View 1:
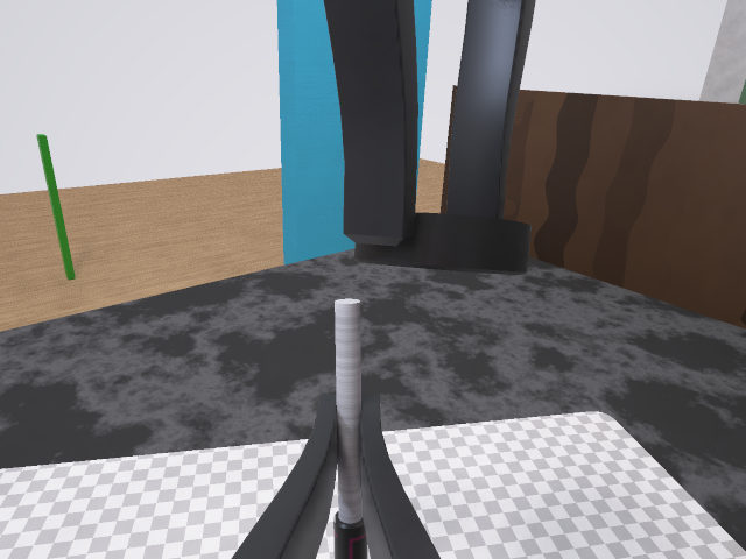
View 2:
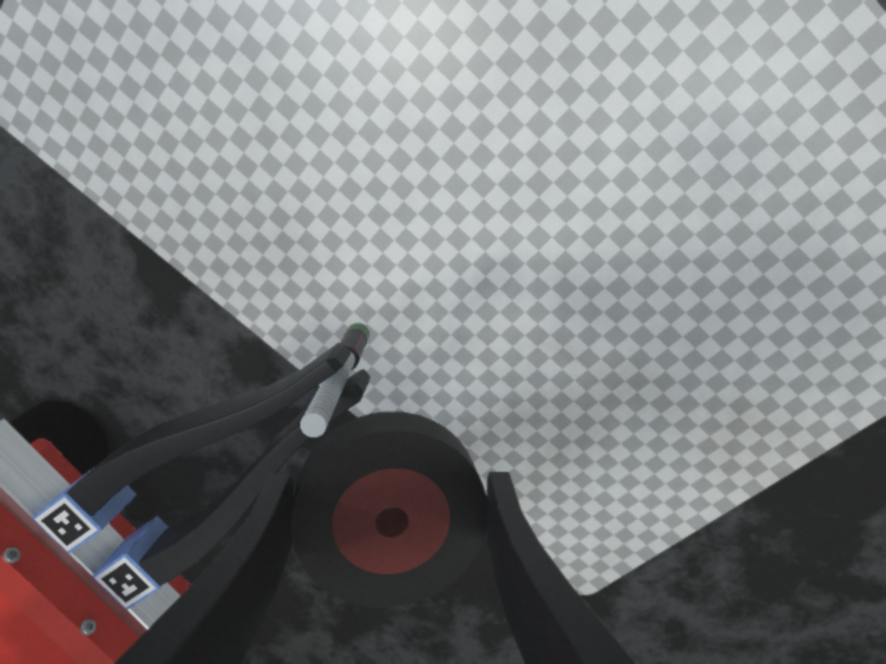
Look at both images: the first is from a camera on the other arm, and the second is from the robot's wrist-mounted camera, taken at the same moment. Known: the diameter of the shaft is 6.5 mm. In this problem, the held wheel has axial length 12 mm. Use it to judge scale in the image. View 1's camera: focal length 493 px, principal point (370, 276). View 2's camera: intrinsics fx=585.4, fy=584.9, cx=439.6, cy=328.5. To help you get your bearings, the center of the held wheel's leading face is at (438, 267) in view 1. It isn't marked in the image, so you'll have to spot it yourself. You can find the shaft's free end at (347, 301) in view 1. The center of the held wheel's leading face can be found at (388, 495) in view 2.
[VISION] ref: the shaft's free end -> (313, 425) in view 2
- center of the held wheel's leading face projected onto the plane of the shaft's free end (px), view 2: (390, 480)
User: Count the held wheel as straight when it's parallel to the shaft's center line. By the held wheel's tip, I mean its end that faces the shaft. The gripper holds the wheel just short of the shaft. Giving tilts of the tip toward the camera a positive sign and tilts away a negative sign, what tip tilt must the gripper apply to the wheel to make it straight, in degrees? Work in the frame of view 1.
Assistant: -6.0°
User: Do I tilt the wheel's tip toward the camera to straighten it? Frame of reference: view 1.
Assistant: No.
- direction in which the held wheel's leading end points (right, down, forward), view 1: [-0.08, 1.00, 0.05]
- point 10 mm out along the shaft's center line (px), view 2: (305, 441)
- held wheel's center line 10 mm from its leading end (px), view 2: (391, 517)
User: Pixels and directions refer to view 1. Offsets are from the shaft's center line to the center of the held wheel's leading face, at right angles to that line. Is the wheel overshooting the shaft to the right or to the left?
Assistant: right
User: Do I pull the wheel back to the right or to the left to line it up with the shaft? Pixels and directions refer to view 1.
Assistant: left
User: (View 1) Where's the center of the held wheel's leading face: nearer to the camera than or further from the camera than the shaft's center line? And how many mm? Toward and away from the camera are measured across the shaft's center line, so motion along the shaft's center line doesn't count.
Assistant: 7.4 mm further
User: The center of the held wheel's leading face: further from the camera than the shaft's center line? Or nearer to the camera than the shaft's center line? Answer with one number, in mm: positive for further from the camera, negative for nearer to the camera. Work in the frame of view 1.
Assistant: 7.4
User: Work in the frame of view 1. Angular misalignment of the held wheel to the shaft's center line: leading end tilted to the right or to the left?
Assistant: left
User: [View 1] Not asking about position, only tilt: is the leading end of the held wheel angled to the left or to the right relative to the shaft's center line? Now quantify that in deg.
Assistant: 4.5 deg left
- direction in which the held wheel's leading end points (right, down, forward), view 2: [-0.15, -0.24, 0.96]
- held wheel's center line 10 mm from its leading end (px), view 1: (441, 229)
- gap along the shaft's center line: 7.6 mm
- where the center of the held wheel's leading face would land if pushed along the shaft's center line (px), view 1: (438, 296)
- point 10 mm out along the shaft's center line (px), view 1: (346, 262)
